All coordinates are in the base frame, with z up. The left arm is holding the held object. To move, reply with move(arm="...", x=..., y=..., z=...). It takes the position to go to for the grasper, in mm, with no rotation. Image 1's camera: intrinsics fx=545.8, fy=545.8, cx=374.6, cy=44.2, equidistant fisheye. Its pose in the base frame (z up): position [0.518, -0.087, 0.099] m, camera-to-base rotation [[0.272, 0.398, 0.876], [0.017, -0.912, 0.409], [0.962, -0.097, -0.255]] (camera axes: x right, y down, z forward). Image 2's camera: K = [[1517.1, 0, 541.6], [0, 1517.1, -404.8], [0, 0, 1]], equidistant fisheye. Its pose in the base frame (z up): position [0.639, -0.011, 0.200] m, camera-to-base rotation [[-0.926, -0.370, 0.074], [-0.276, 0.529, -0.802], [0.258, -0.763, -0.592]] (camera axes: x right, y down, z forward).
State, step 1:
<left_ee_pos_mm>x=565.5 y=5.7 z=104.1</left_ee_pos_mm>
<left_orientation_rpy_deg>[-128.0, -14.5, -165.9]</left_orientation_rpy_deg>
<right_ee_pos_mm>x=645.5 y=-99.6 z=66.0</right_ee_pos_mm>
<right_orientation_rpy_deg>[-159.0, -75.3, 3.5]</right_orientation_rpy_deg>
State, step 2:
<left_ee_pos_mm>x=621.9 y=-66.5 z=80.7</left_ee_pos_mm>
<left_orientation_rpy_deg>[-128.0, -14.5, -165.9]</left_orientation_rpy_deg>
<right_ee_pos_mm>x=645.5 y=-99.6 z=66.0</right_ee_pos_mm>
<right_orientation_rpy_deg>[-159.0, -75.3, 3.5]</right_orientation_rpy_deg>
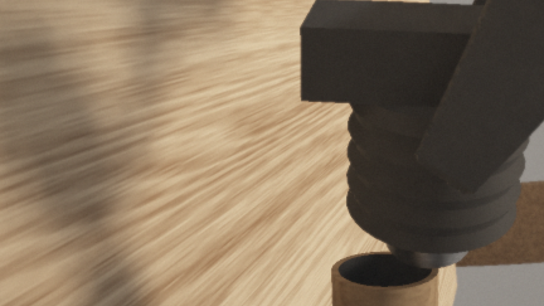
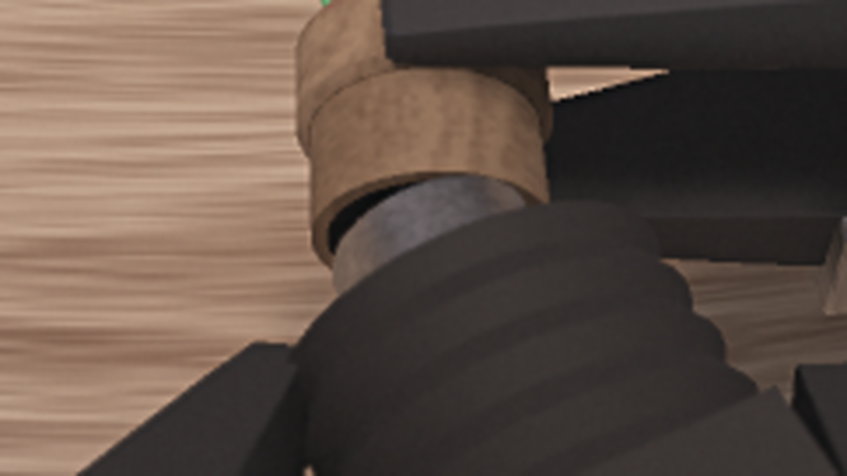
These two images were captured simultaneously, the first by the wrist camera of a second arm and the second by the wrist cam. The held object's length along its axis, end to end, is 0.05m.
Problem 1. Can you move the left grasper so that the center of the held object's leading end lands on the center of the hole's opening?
move(arm="left", x=621.3, y=-72.3, z=71.4)

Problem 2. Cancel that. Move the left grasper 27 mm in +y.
move(arm="left", x=621.9, y=-39.5, z=80.7)

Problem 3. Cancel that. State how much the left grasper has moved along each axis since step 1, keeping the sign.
x=56.4 y=-72.2 z=-23.4
